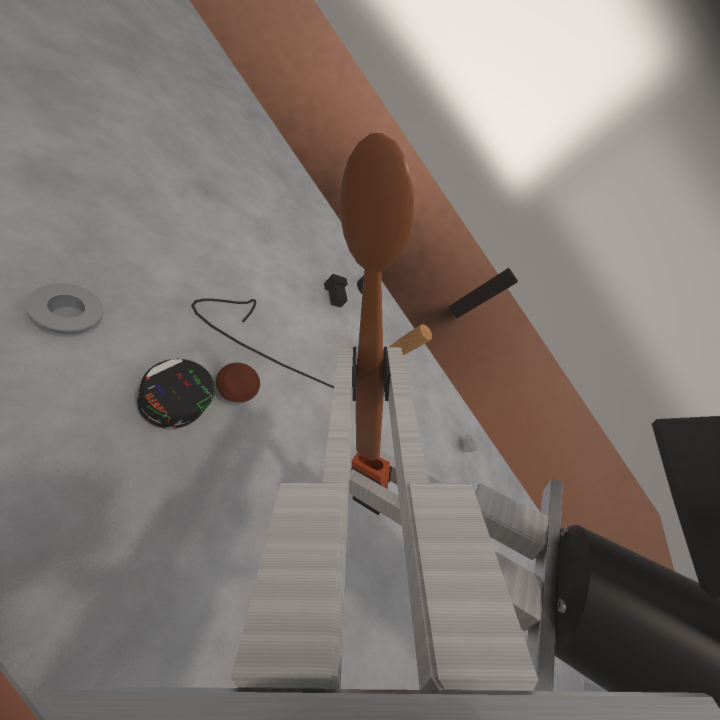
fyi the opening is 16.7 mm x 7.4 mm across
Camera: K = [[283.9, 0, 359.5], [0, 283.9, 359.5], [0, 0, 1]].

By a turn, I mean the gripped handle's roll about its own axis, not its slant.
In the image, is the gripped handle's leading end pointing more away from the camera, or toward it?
Away
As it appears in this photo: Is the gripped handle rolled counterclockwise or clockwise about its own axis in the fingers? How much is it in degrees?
Clockwise, 28°
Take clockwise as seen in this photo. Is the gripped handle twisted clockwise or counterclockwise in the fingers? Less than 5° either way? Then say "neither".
Clockwise
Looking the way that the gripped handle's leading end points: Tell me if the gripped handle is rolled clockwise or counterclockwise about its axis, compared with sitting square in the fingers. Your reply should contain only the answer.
Clockwise
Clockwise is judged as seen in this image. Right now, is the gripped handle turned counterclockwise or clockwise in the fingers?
Clockwise
